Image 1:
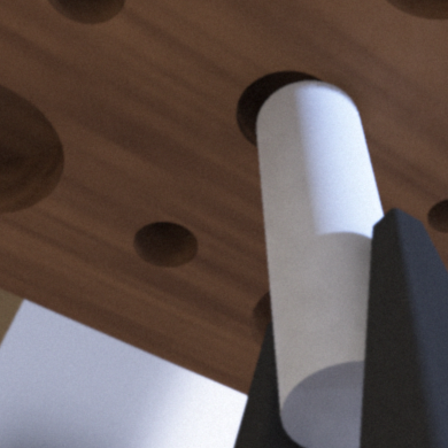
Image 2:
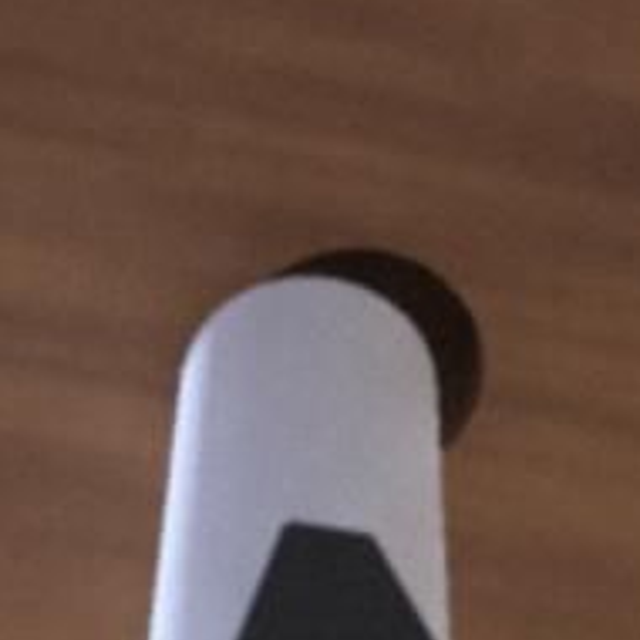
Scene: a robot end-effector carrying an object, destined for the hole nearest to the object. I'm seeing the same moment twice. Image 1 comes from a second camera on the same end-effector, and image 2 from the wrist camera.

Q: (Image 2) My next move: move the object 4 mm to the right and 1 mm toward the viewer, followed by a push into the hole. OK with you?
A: No. Tilt the object's rear end 5 deg toward the viewer, pivoting on its tip. Then make that move, and push it straight in.
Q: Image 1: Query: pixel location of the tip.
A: (308, 126)
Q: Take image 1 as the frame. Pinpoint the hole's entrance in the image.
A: (288, 115)
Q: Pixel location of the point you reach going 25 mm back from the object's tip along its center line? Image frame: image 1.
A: (320, 203)
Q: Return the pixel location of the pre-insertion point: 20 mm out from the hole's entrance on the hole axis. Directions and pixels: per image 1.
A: (289, 180)
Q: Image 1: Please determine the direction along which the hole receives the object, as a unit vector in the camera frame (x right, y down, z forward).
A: [-0.03, -0.70, 0.71]
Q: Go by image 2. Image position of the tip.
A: (308, 390)
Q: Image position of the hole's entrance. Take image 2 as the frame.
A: (356, 367)
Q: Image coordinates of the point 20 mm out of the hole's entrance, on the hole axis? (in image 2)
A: (363, 480)
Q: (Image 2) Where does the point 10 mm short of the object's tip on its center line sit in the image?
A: (306, 456)
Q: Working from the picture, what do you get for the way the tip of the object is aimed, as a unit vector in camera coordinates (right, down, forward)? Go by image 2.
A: [0.03, -0.36, 0.93]
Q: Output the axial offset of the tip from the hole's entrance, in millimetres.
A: 3
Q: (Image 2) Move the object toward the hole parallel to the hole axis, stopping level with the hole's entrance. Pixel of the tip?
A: (308, 377)
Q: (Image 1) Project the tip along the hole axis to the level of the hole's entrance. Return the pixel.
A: (307, 118)
